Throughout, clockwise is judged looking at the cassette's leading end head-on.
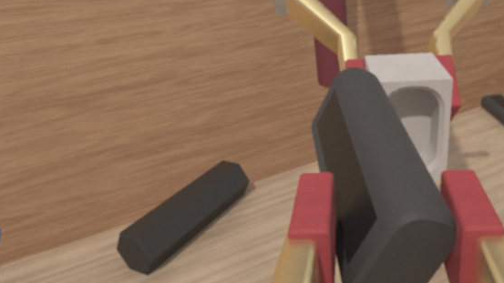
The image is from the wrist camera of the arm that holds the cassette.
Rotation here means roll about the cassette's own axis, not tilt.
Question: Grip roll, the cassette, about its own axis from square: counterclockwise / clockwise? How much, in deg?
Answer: Counterclockwise, 28 degrees
